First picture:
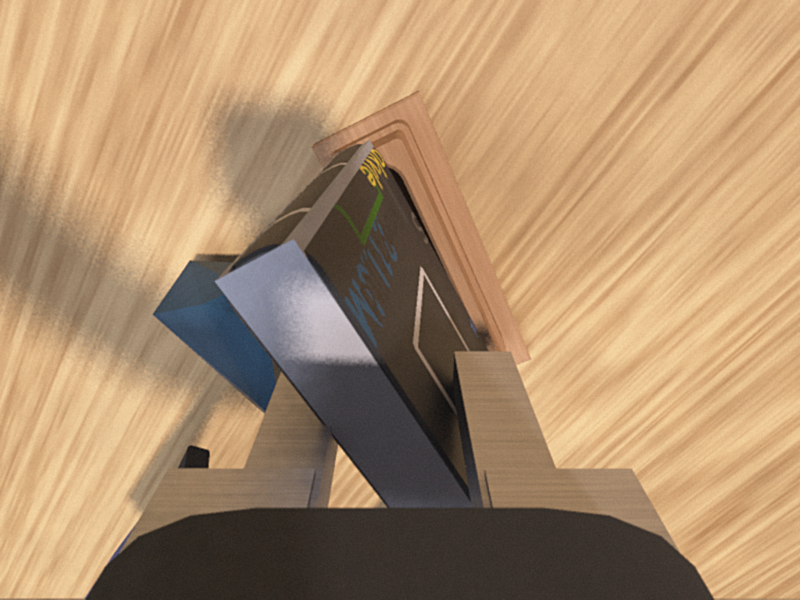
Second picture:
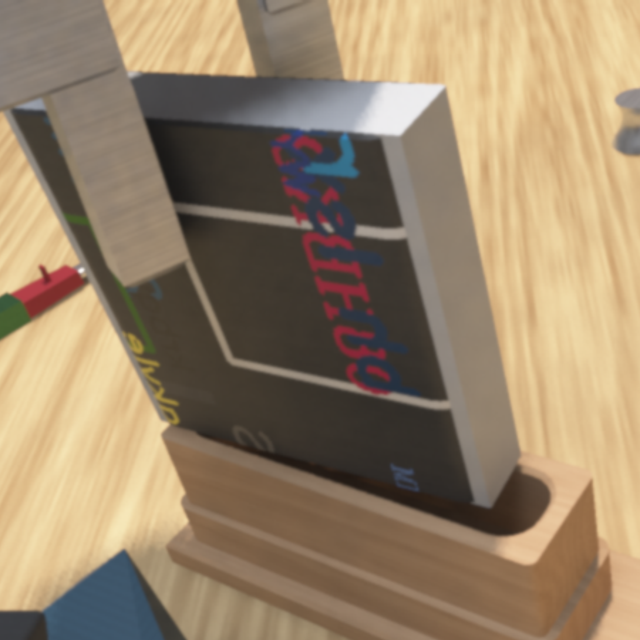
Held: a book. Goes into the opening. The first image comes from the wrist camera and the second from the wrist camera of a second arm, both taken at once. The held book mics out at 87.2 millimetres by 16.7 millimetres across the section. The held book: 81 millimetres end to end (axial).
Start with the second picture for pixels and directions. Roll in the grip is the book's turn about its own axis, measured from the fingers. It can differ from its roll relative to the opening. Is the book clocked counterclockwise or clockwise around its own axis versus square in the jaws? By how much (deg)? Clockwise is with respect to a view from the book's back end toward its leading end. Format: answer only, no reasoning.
Counterclockwise, 29 deg

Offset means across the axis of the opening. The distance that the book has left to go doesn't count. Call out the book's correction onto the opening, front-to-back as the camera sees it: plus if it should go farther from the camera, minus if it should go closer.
-6.8 mm

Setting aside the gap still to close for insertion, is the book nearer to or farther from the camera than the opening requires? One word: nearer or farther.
farther

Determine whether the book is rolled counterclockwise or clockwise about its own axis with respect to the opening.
Counterclockwise

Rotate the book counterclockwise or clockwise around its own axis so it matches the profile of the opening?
Clockwise

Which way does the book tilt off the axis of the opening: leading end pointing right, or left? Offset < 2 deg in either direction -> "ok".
Right

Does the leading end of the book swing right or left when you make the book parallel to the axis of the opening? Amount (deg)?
Left, 3 deg

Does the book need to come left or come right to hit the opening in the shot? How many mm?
Right, 5.9 mm

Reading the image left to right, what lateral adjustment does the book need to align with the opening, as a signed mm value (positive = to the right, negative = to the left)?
+5.9 mm

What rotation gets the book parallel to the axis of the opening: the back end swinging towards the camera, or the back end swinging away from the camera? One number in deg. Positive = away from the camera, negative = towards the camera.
3
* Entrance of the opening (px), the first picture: x=426, y=291
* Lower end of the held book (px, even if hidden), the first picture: x=416, y=270
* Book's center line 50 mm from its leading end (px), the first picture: x=405, y=356
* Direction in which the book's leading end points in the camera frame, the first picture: [0.08, -0.46, 0.88]
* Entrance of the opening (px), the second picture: x=359, y=452
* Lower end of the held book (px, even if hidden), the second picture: x=325, y=436
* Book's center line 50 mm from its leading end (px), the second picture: x=255, y=249
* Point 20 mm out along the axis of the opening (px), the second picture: x=338, y=380
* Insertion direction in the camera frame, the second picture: [0.18, 0.77, 0.61]
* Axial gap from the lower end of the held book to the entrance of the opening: 0.0014 m
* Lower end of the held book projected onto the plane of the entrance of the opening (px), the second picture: x=327, y=440
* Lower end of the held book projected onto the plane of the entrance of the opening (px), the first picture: x=416, y=268
